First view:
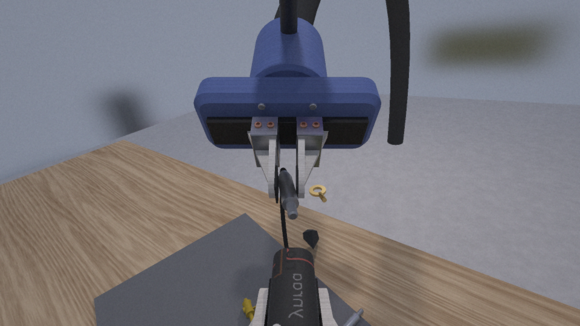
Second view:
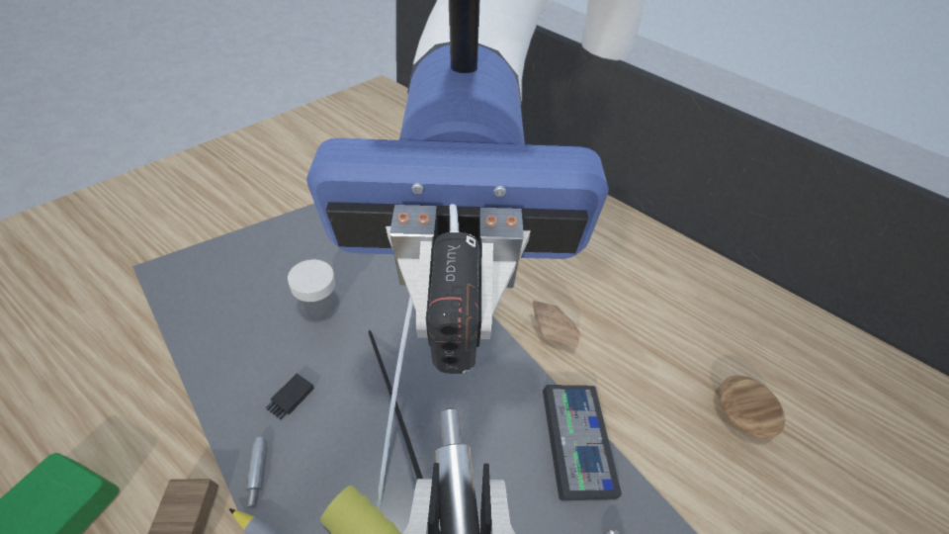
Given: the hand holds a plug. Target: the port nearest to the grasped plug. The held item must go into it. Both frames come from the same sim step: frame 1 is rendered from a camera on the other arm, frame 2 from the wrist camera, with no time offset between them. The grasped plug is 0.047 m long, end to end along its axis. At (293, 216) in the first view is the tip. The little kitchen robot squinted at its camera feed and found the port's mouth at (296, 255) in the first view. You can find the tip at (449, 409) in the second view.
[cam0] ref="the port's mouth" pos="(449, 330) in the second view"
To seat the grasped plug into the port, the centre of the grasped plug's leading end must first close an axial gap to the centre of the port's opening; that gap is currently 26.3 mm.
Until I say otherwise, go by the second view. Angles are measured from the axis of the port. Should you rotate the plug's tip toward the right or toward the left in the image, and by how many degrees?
Toward the right, 8°
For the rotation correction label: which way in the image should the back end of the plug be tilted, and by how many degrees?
Left, 8°
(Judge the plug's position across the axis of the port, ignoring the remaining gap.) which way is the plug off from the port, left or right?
right
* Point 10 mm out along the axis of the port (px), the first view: (295, 239)
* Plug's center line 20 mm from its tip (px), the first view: (288, 195)
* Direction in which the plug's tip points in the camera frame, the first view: [0.14, 0.44, -0.89]
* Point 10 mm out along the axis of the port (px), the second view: (447, 358)
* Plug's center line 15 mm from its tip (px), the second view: (454, 465)
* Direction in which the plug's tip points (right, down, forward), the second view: [-0.14, -0.79, 0.59]
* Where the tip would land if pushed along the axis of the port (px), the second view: (452, 329)
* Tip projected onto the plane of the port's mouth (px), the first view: (293, 254)
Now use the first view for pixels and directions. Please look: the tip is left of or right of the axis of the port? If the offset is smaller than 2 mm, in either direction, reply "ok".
ok
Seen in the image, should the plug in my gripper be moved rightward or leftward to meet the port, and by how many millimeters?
Rightward, 1.2 mm
